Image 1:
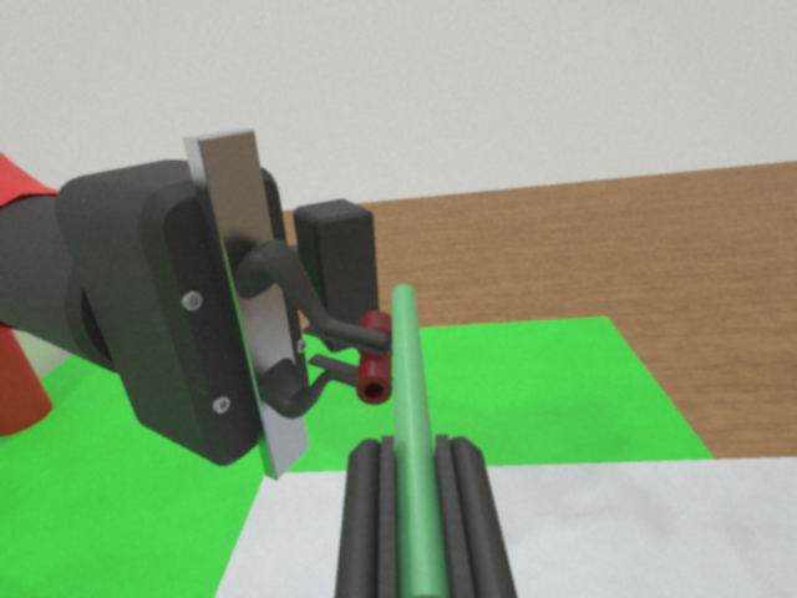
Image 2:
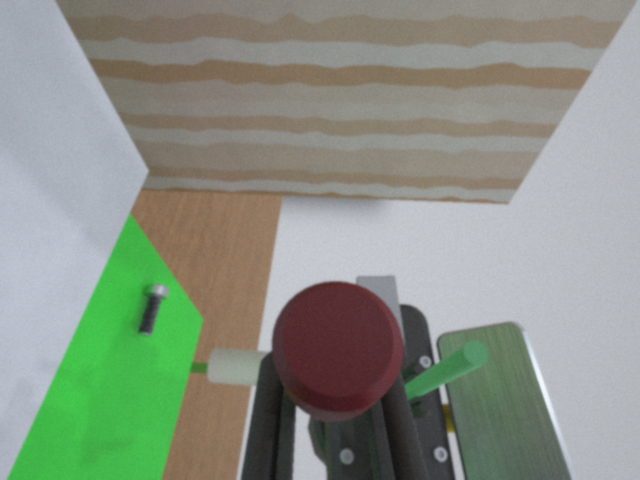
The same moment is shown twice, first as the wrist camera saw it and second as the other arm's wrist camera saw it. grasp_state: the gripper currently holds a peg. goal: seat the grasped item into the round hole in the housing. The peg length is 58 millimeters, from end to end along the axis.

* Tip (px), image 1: (403, 294)
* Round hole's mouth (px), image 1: (374, 391)
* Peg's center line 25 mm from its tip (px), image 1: (408, 372)
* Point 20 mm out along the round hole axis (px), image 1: (370, 454)
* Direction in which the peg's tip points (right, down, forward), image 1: [-0.01, -0.49, 0.87]
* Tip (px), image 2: (476, 352)
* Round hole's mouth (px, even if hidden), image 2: (327, 391)
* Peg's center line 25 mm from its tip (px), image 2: (434, 377)
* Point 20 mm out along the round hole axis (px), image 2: (324, 406)
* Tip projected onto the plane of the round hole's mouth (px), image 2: (489, 344)
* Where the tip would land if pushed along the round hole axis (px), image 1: (402, 282)
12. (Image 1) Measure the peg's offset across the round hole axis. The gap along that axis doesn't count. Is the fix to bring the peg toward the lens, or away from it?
Away from the lens, 28 mm.
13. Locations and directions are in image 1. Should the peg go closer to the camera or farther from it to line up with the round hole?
Farther
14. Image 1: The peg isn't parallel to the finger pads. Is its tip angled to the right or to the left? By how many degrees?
0°
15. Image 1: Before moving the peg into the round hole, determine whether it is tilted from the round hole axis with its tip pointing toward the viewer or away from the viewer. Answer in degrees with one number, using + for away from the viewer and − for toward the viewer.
-1
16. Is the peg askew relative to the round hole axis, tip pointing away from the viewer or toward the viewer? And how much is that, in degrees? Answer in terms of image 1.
1° toward
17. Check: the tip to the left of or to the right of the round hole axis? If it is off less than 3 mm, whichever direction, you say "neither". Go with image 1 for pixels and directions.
Right
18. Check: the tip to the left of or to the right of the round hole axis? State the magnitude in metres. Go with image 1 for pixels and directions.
0.006 m right
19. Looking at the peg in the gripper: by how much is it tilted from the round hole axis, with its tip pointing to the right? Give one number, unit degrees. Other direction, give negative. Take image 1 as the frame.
0
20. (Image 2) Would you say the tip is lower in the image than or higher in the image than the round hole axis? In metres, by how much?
0.008 m higher
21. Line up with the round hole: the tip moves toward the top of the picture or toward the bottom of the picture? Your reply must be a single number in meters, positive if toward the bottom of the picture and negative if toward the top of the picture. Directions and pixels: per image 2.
0.008
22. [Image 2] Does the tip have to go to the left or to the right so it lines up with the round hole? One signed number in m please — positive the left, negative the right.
0.028
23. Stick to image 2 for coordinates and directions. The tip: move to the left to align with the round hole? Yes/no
Yes
